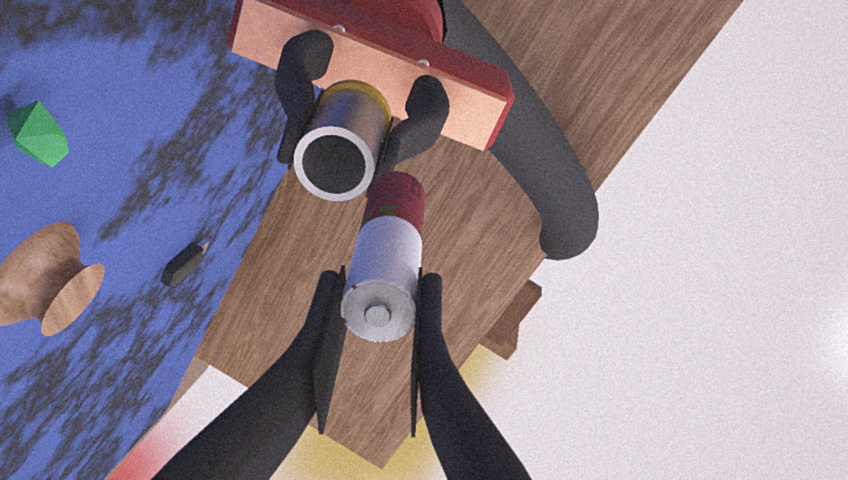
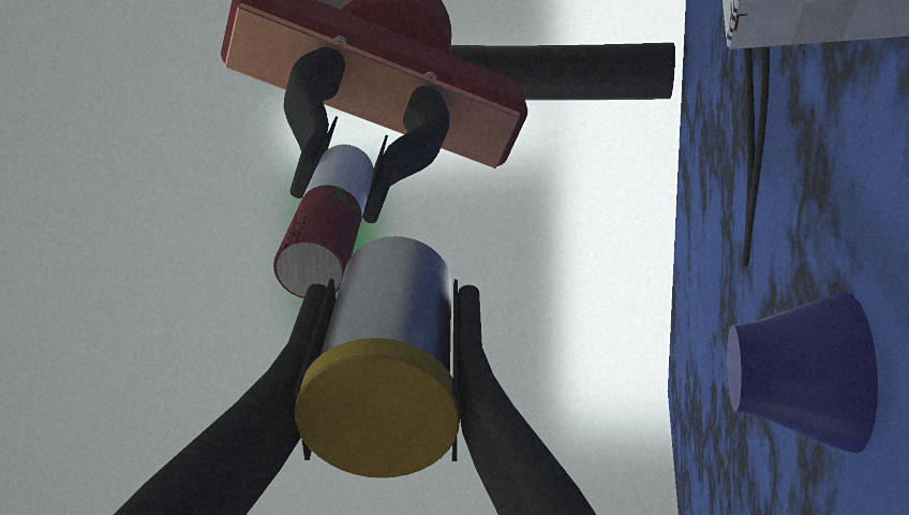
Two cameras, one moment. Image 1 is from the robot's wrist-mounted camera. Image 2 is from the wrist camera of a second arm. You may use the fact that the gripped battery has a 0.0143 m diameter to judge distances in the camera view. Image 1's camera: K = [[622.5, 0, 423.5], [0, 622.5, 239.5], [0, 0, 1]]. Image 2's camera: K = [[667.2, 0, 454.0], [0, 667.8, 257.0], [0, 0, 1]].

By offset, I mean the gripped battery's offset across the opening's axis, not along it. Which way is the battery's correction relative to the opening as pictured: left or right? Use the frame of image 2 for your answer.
Right

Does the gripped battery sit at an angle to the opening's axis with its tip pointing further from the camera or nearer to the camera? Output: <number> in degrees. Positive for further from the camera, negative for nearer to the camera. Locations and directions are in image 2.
1
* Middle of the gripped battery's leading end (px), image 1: [397, 196]
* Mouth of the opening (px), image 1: [333, 165]
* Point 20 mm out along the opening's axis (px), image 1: [319, 199]
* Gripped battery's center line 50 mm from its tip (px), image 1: [378, 312]
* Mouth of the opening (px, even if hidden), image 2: [397, 283]
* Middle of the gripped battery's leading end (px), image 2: [309, 270]
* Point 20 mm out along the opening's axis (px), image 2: [404, 234]
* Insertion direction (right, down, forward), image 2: [0.00, 0.50, -0.87]
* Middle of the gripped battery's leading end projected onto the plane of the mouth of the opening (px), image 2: [305, 282]
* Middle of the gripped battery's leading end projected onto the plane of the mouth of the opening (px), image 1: [398, 189]
